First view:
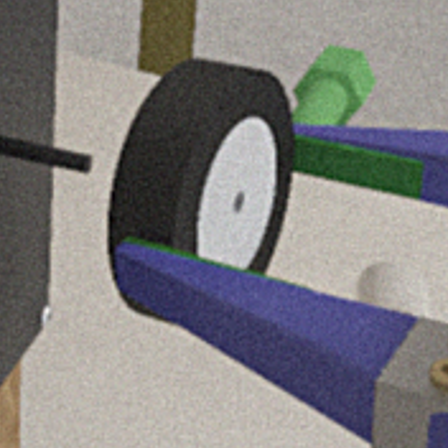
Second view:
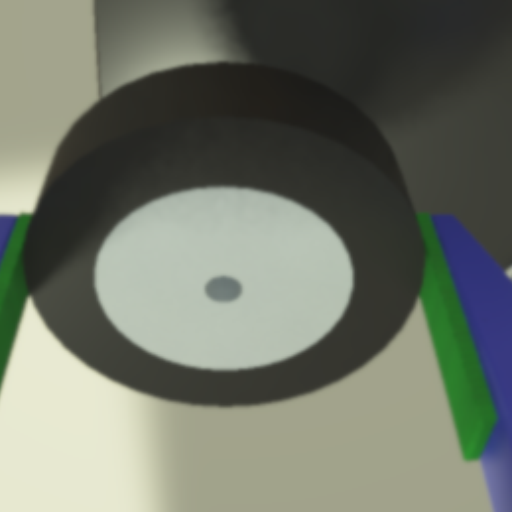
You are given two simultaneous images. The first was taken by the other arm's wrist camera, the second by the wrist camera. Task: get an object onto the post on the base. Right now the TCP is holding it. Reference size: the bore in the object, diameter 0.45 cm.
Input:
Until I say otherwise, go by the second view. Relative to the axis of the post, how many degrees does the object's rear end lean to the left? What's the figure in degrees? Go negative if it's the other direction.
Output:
-12

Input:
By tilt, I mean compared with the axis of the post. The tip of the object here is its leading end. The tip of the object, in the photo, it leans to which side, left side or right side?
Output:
left

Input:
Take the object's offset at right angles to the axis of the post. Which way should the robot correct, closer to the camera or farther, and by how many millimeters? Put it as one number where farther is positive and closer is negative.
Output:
+1 mm

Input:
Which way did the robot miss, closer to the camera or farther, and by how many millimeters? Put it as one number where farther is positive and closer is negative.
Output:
-1 mm

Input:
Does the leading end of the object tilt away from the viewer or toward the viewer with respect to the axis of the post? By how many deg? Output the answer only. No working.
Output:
2° toward

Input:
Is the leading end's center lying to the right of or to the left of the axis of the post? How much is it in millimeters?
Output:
3 mm left
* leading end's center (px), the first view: (173, 186)
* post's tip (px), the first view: (89, 164)
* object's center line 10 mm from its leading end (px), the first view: (223, 198)
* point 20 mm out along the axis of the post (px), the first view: (193, 187)
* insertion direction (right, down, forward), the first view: [-0.92, -0.18, 0.34]
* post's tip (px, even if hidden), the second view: (264, 178)
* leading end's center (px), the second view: (224, 220)
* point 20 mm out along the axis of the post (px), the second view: (239, 256)
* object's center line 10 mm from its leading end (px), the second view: (223, 271)
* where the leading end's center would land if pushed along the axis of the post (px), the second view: (246, 163)
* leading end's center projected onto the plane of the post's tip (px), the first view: (94, 168)
